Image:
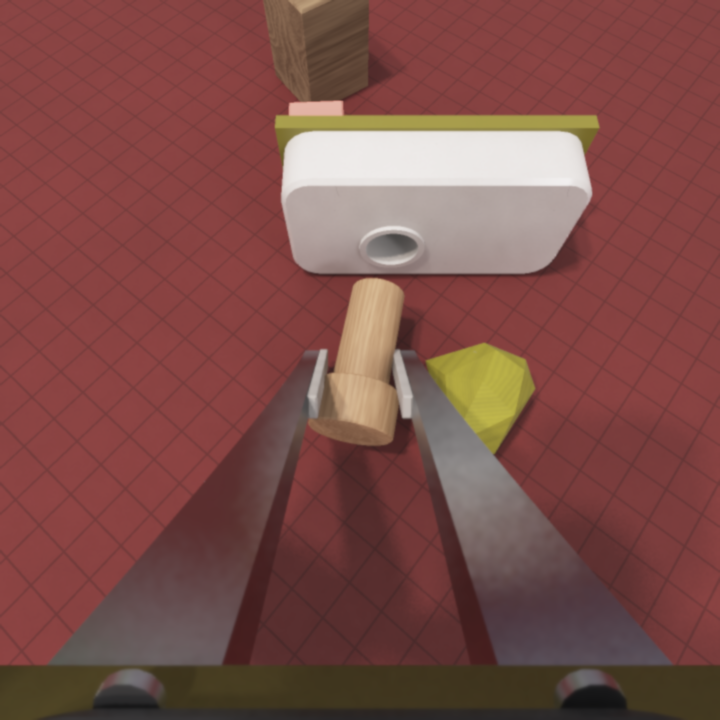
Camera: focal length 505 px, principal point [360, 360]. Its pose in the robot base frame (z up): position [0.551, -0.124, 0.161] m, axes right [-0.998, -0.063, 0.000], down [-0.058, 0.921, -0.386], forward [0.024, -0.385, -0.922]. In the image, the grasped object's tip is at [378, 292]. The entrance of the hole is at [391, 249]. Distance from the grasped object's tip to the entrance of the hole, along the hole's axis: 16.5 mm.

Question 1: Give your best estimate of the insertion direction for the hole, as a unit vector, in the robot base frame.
[0.06, -1.00, 0.00]
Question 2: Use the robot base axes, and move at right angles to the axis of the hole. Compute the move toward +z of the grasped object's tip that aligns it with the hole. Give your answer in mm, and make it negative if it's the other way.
0.2
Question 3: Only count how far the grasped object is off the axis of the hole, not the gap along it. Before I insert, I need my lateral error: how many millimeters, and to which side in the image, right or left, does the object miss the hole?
4.8 mm, left
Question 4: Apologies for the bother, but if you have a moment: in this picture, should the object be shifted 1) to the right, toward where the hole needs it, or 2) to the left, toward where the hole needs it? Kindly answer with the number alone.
1
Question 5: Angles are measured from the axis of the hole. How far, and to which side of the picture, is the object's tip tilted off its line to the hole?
11° to the right
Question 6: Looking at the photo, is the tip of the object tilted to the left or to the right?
To the right.
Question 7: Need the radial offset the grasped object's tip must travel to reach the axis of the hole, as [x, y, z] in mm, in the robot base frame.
[-4.7, -0.3, 0.2]
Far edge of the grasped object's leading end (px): [379, 305]
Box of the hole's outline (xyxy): [365, 233, 418, 264]
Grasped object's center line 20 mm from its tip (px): [367, 348]
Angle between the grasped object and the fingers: 52°
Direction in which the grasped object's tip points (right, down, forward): [0.19, -0.90, 0.38]
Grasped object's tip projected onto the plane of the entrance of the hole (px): [377, 250]
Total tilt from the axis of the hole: 11°
